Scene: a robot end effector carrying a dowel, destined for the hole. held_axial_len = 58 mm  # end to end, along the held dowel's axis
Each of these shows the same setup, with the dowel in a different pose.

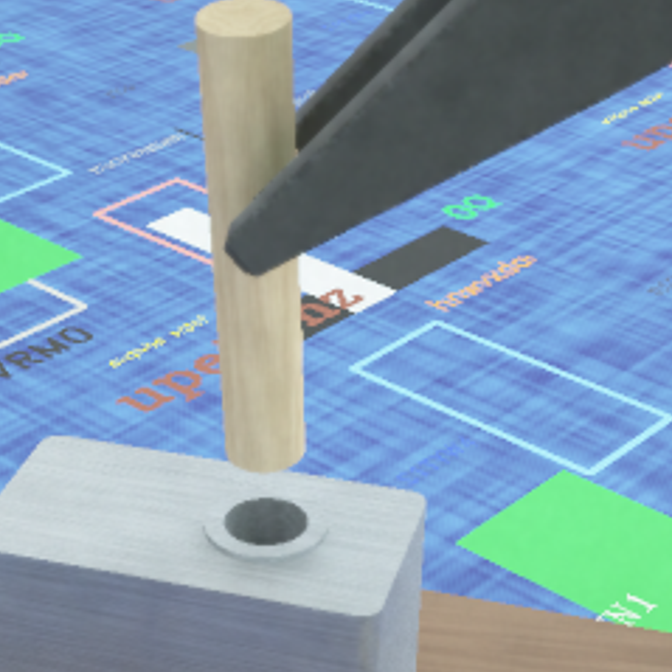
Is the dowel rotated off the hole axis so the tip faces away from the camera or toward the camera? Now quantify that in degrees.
away, 4.8°
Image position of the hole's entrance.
(266, 521)

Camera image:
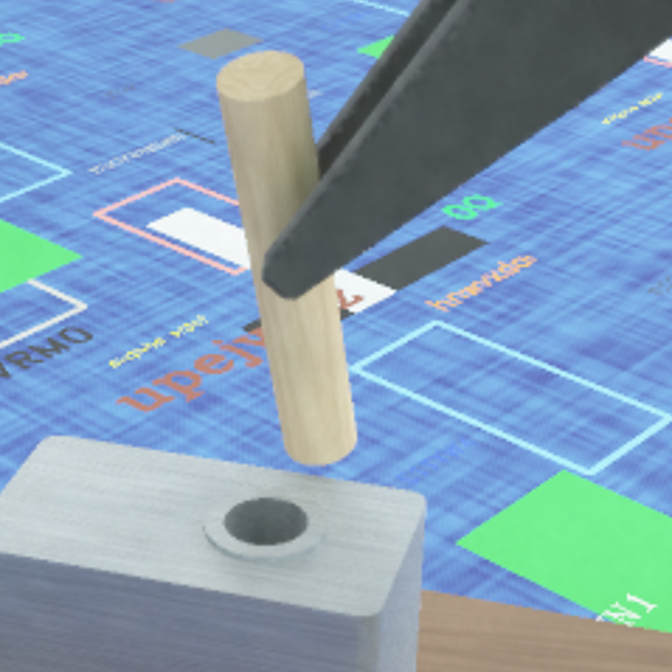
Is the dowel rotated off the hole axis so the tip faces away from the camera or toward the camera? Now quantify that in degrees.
away, 10.9°
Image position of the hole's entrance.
(266, 521)

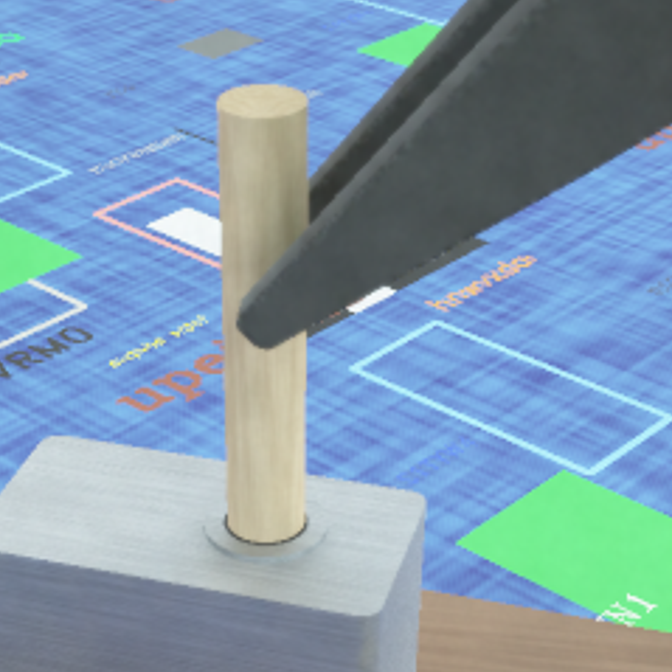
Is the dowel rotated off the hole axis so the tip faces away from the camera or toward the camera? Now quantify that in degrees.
0.0°
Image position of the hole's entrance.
(266, 521)

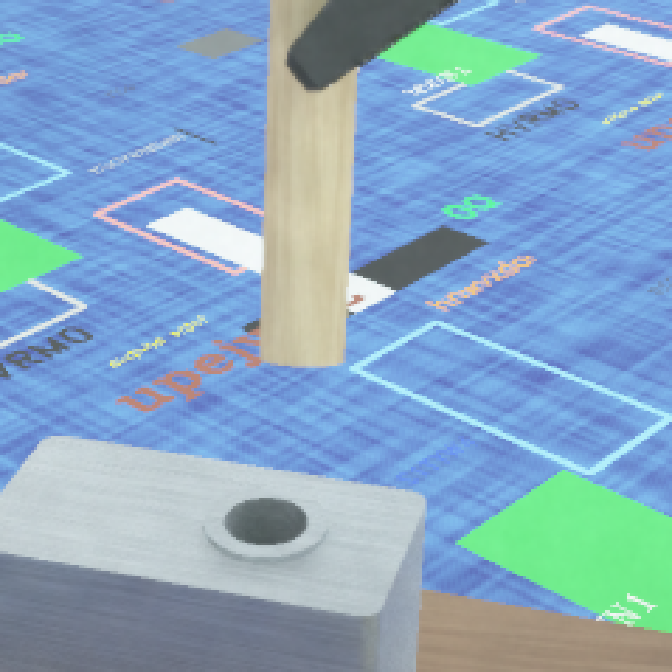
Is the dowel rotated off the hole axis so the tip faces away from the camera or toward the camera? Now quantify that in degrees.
toward, 19.2°
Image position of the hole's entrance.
(266, 521)

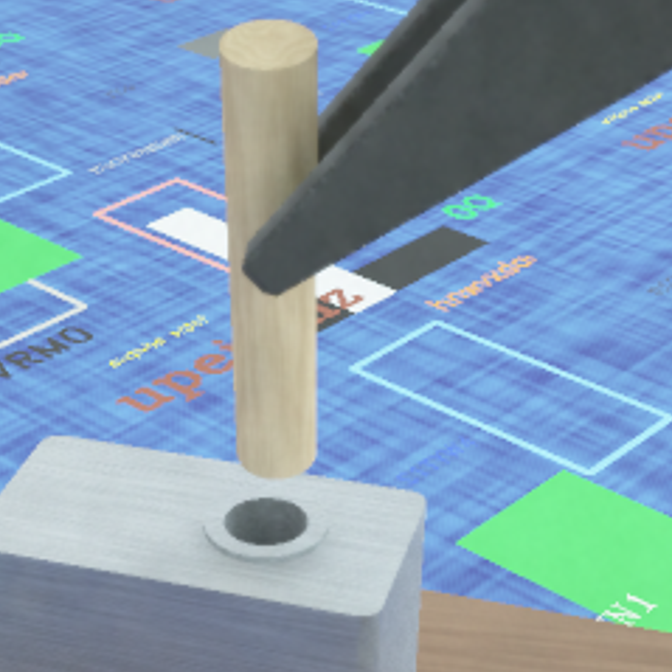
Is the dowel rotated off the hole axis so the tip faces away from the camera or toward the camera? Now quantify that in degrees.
away, 10.0°
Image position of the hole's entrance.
(266, 521)

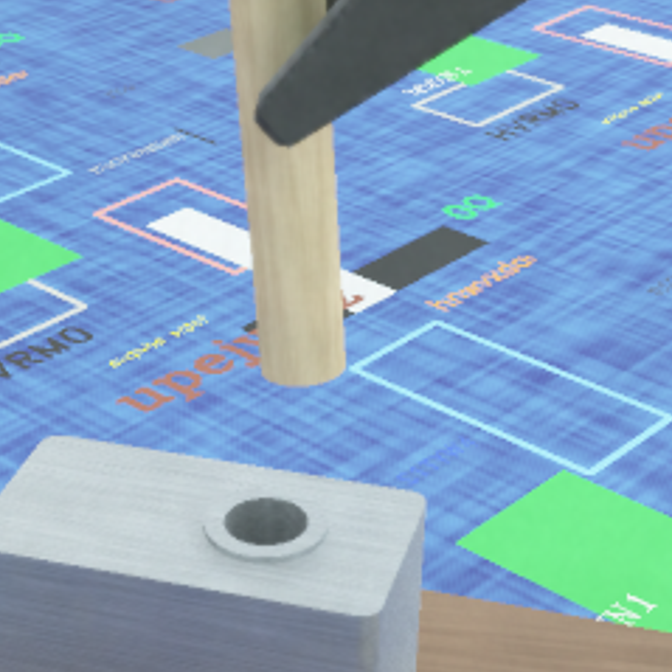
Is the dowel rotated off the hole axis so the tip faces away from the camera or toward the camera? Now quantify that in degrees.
toward, 4.5°
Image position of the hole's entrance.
(266, 521)

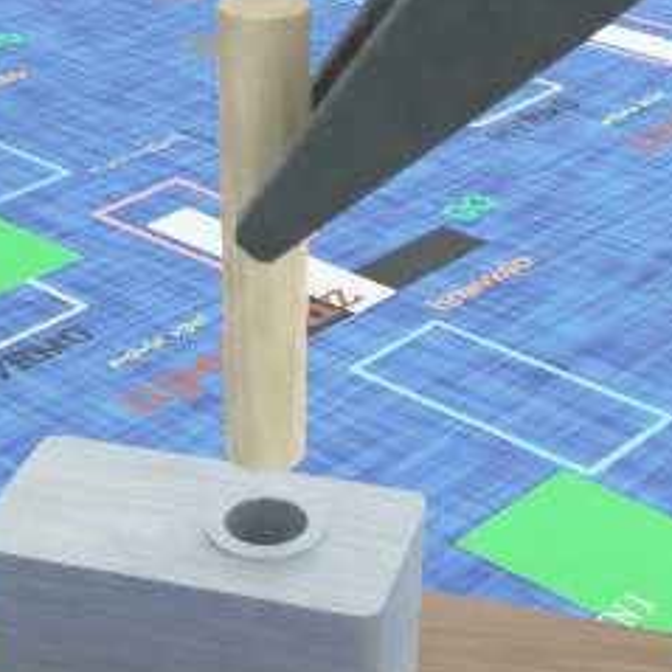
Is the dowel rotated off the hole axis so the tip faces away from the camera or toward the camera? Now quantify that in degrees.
away, 0.3°
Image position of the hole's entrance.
(266, 521)

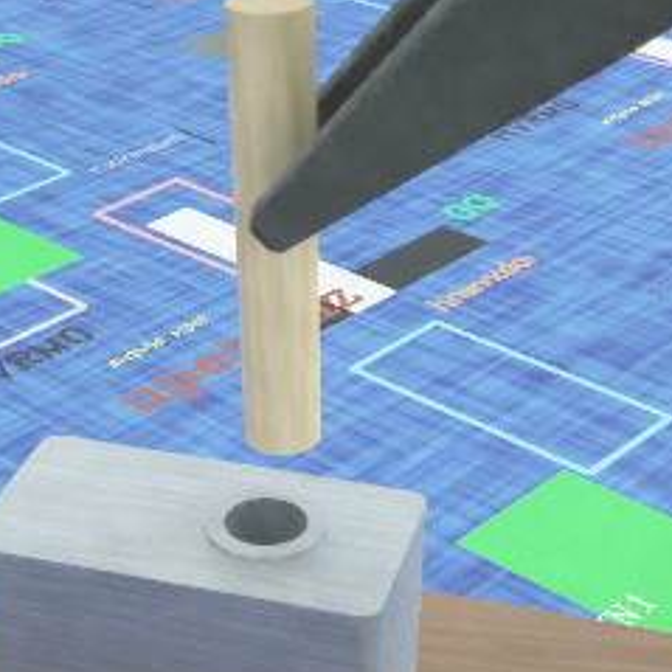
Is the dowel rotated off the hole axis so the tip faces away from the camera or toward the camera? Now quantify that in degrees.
toward, 1.7°
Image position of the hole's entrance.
(266, 521)
